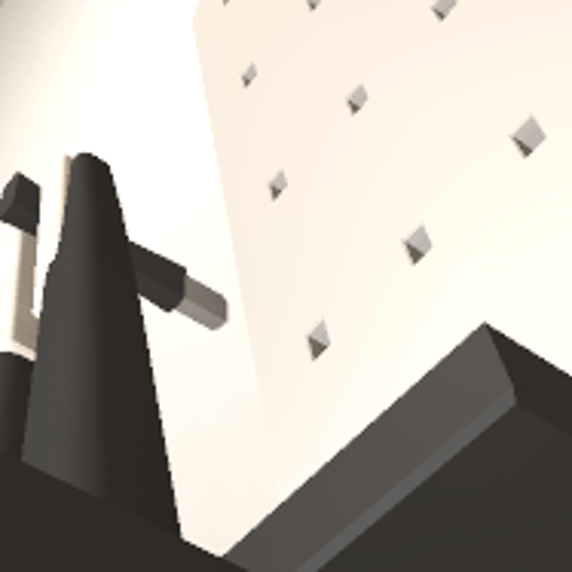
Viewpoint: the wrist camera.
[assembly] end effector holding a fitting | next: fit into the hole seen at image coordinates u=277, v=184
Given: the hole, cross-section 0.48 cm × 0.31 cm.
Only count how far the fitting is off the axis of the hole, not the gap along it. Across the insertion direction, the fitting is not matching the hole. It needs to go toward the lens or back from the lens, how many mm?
Back from the lens, 6.8 mm.
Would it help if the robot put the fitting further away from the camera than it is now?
Yes
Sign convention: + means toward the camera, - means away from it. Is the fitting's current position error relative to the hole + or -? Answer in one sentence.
The error is +.
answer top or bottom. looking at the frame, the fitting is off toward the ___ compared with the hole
bottom
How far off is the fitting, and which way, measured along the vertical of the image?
20.6 mm toward the bottom
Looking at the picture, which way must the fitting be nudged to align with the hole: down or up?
Up
